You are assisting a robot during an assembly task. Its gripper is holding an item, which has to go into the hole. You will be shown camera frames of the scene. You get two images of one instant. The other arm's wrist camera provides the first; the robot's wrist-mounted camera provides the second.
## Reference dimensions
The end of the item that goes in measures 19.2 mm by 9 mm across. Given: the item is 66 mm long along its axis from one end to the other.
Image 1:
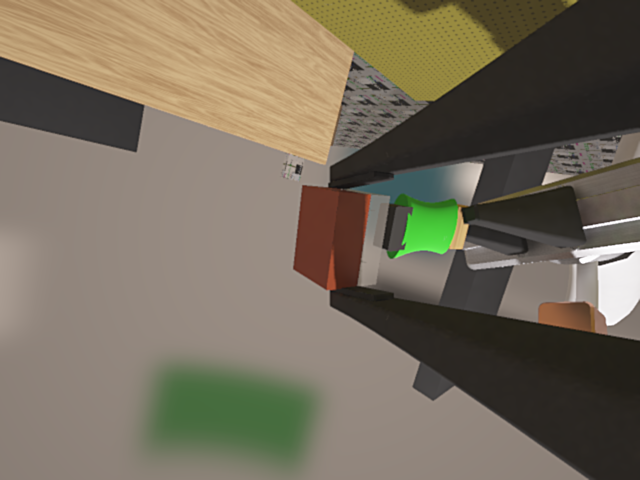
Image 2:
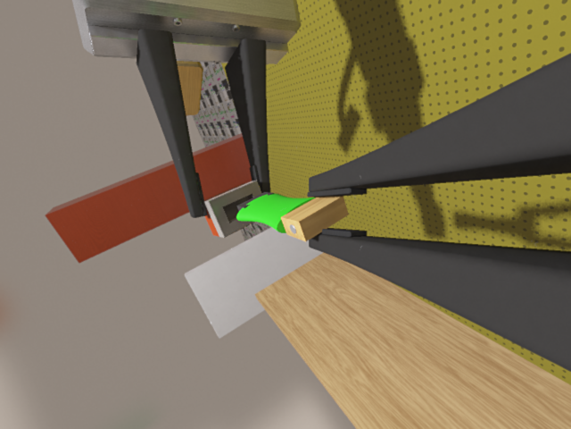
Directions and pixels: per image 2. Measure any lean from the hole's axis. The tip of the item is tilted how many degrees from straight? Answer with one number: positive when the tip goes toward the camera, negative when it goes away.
+2°
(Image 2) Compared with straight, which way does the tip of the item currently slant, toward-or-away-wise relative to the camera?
Toward the camera
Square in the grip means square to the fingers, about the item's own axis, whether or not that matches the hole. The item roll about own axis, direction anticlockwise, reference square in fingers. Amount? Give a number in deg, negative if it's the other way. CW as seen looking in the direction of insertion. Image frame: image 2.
26
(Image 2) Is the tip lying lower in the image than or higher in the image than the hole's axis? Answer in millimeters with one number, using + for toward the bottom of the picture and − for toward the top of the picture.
-1.1
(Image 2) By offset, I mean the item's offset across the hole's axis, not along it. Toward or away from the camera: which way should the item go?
Toward the camera
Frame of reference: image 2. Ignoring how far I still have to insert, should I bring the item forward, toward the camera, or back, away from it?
I should bring it forward.
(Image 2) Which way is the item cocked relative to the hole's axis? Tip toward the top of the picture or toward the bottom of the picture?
up
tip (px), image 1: (384, 226)
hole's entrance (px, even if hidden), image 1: (362, 234)
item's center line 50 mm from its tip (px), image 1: (444, 226)
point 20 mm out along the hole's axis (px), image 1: (396, 234)
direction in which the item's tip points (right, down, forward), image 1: [-0.77, 0.02, -0.64]
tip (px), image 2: (253, 205)
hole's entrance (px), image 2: (241, 208)
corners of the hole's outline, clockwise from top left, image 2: (222, 206), (252, 193), (258, 209), (229, 223)
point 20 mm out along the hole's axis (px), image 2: (254, 207)
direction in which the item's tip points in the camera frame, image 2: [-0.52, -0.09, 0.85]
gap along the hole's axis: 11.5 mm
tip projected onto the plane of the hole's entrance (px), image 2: (245, 206)
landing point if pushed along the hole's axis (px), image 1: (363, 226)
